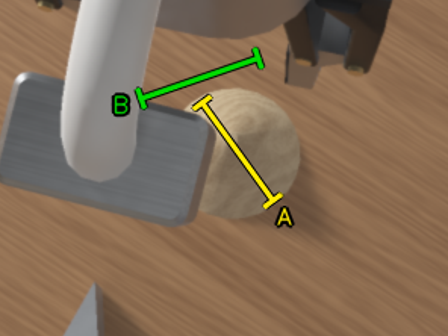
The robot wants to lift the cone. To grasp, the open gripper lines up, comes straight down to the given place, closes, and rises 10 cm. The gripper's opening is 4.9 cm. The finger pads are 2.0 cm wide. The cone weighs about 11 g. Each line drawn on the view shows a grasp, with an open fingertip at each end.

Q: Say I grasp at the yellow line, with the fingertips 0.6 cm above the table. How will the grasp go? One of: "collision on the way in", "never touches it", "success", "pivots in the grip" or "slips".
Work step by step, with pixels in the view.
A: Open fingertips: [202, 102] and [272, 200]
Way in: clear.
The fingers overlap it by 1.6 cm from their tips.
They meet a corner or a slope.
That's too steep for friction to hold.
Answer: slips
